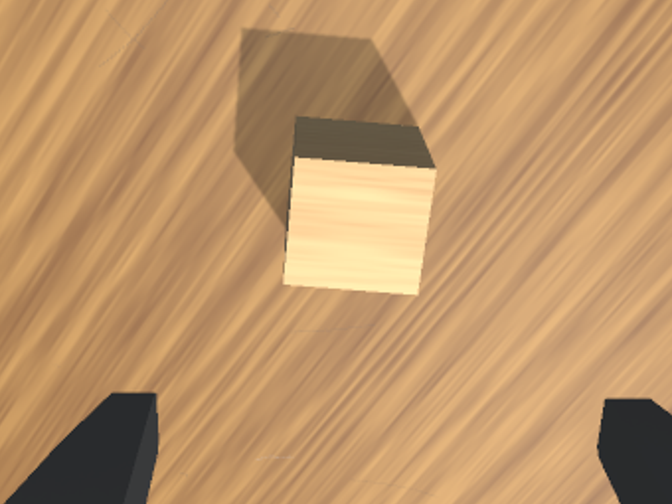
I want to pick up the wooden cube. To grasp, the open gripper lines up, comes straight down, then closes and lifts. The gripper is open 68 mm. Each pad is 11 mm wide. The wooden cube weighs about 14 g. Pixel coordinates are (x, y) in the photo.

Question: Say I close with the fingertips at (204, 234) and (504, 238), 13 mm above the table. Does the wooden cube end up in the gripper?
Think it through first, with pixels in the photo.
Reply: Way in: clear.
The fingers overlap it by 16 mm from their tips.
Width at the pads: 28 mm
Once gripped, the pads press on it head-on.
Weight: about 14 g
Center of mass: (354, 201), 11 mm horizontally from the middle of where it's gripped
The pads can hold that.
Answer: Yes.
